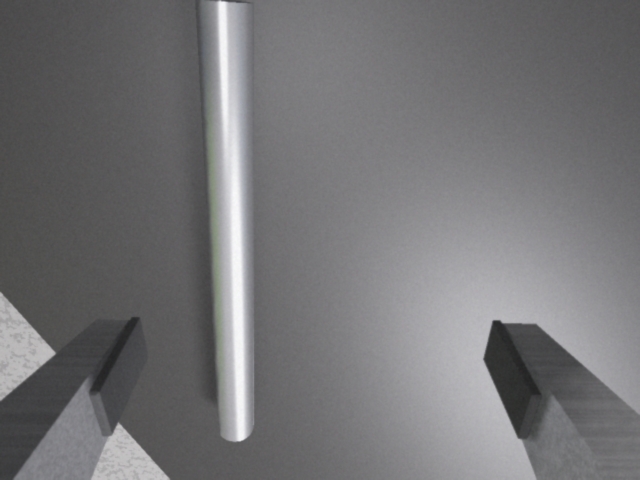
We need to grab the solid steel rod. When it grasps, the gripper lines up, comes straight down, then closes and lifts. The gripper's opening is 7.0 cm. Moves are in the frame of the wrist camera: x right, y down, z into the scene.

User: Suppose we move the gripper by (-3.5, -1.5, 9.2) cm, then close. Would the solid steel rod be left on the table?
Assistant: No
